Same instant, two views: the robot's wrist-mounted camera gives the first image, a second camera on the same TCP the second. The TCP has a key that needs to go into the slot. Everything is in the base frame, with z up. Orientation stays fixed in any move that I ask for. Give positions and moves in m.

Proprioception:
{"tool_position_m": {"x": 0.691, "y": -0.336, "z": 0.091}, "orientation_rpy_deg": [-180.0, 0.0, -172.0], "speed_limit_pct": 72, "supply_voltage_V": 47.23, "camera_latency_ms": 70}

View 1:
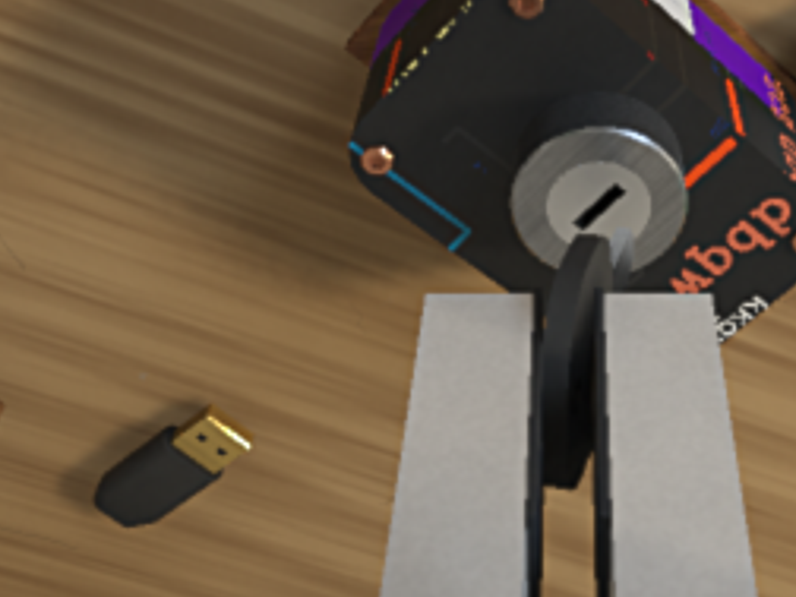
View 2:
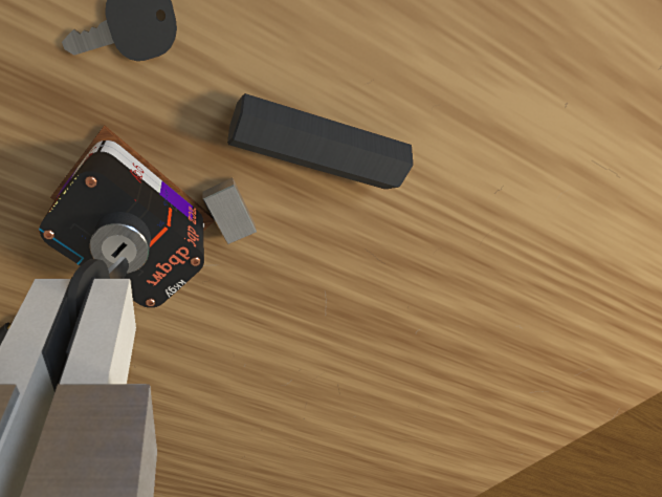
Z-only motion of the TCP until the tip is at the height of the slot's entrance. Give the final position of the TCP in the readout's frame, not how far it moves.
{"x": 0.691, "y": -0.336, "z": 0.084}
